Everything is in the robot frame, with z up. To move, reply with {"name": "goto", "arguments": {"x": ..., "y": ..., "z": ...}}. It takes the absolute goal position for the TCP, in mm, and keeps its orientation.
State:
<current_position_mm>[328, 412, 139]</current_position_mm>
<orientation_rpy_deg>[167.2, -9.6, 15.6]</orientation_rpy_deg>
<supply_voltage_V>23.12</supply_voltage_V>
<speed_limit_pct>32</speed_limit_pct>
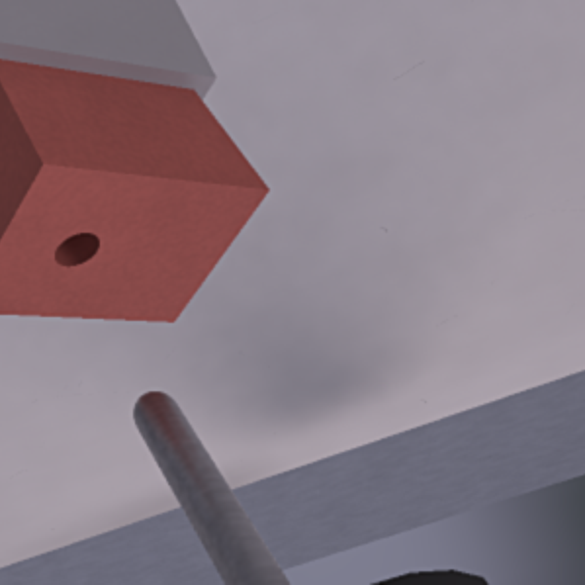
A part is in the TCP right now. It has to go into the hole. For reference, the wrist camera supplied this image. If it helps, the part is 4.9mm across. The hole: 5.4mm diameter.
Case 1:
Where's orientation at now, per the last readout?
[167.2, -9.6, 15.6]
